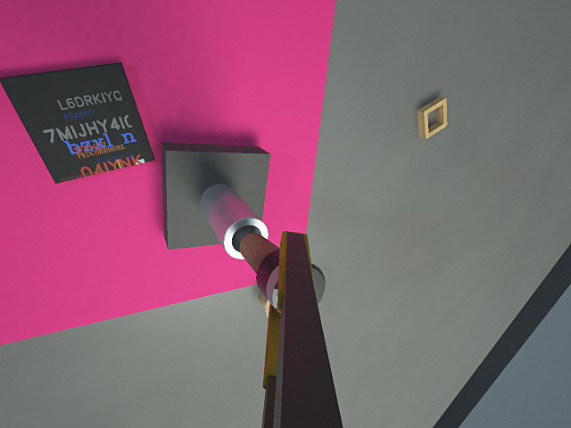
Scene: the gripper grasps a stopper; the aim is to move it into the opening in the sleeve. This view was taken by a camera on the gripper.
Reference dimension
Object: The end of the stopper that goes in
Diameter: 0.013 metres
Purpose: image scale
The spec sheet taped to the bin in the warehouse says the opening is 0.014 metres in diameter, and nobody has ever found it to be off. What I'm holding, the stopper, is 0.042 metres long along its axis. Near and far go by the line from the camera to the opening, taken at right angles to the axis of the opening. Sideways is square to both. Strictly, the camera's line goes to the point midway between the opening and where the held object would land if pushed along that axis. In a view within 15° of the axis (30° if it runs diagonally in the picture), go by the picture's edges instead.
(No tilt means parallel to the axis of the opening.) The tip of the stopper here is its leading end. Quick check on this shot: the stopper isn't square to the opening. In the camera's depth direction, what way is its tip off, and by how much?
Away from the camera, 10°
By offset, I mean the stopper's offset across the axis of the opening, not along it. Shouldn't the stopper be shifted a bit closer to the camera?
No
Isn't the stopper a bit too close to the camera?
Yes
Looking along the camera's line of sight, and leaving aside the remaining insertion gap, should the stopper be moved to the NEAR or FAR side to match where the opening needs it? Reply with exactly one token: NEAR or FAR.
FAR
